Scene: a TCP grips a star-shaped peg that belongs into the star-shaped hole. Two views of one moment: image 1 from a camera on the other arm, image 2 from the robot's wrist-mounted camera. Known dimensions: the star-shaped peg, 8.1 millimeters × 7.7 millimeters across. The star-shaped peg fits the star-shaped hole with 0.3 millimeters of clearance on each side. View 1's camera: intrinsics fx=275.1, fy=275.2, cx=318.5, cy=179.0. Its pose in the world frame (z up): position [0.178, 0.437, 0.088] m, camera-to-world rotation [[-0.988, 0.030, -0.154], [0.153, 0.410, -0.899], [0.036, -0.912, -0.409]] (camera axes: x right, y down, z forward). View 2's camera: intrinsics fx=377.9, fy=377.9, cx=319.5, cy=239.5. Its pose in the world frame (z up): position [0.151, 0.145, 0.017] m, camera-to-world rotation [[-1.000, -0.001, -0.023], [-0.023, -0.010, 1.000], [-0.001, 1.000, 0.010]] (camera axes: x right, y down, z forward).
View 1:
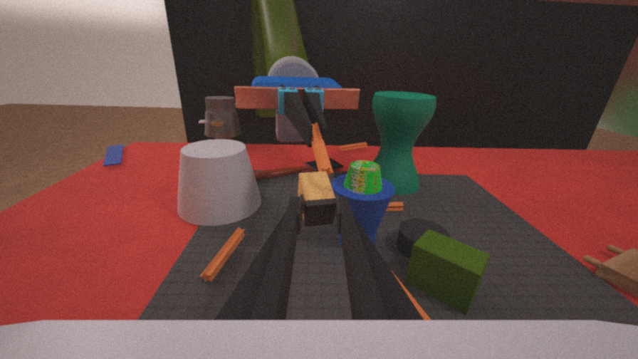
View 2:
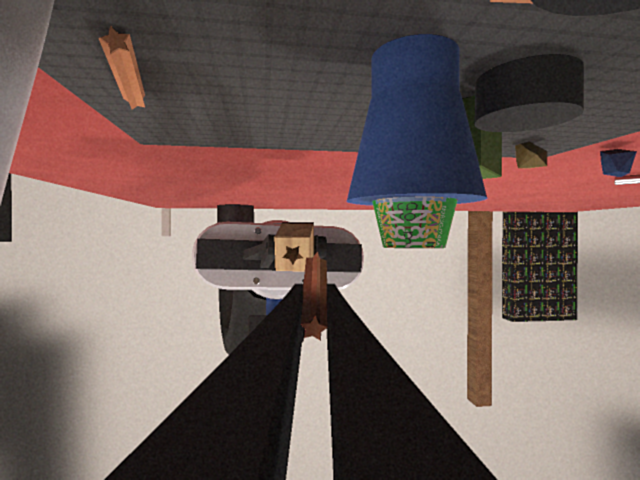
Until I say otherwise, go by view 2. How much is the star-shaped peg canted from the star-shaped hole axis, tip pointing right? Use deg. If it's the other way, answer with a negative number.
-2

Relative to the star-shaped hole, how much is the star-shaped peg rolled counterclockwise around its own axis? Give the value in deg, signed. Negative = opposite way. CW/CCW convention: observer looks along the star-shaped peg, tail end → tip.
27

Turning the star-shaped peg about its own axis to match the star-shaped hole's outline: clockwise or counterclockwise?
Clockwise

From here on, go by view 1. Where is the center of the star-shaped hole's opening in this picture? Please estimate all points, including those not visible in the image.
[311, 182]

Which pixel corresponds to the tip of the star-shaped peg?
[326, 172]

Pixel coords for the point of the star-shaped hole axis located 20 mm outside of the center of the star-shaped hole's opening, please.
[305, 160]

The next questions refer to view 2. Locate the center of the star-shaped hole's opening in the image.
[292, 254]

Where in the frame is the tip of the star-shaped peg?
[315, 261]

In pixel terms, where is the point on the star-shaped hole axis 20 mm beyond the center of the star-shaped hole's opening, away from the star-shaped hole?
[286, 273]

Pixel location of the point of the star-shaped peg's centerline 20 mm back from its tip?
[315, 283]

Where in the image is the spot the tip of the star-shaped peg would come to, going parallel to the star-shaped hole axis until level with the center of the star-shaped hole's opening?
[316, 255]

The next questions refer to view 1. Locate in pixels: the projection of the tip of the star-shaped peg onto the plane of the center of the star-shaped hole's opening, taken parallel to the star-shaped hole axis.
[329, 180]

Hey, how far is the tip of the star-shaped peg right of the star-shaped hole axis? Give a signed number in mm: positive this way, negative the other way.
9.5

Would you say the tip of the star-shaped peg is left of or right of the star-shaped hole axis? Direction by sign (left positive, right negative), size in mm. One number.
-9.5
